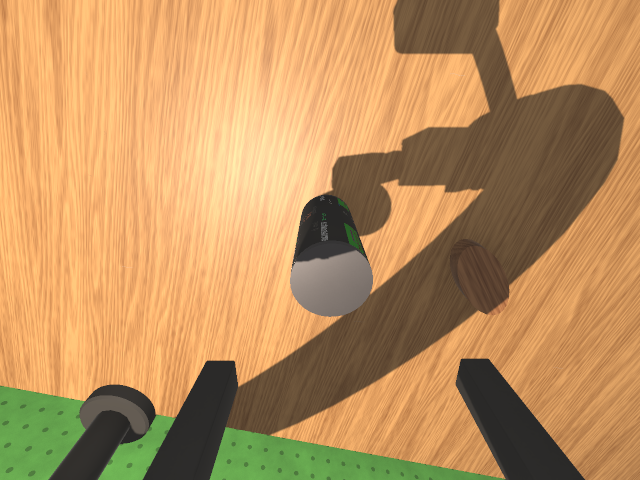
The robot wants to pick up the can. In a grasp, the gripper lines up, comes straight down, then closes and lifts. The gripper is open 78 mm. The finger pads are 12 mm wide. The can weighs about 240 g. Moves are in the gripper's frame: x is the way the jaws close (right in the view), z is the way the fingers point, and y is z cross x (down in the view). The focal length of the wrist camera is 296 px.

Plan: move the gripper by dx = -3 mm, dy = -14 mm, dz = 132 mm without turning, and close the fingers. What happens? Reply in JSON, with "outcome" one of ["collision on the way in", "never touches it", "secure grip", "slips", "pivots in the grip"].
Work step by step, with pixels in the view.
Open fingertips: (275, 221) and (378, 220)
Their height above the table: 87 mm
Way in: clear.
The fingers overlap it by 47 mm from their tips.
They meet a corner or a slope.
That's too steep for friction to hold.
Answer: {"outcome": "slips"}

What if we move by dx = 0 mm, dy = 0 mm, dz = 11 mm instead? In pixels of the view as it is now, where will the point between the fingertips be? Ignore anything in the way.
(344, 350)
